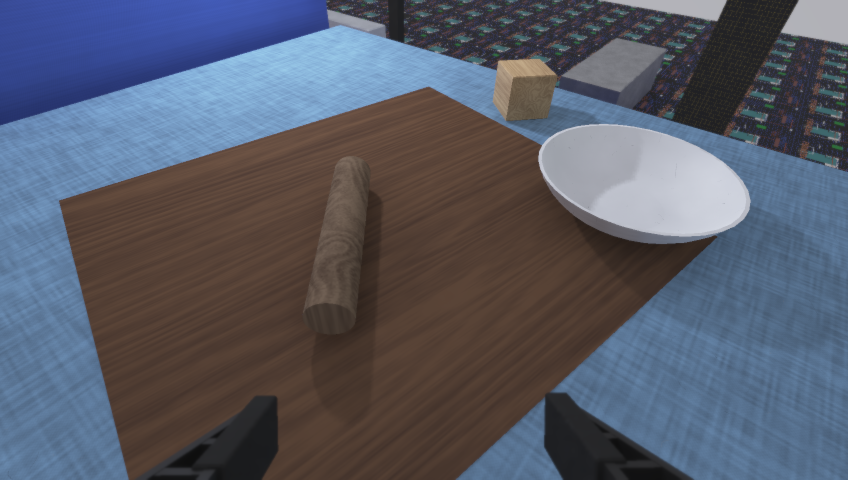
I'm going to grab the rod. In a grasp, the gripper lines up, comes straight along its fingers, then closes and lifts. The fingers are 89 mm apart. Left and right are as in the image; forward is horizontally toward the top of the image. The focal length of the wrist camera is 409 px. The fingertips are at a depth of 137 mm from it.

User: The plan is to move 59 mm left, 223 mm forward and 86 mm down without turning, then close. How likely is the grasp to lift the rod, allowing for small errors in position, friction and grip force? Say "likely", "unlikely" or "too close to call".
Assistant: likely

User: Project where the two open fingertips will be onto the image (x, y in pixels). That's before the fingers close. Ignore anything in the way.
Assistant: [298, 206] and [400, 207]

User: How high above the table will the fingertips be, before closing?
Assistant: 14 mm
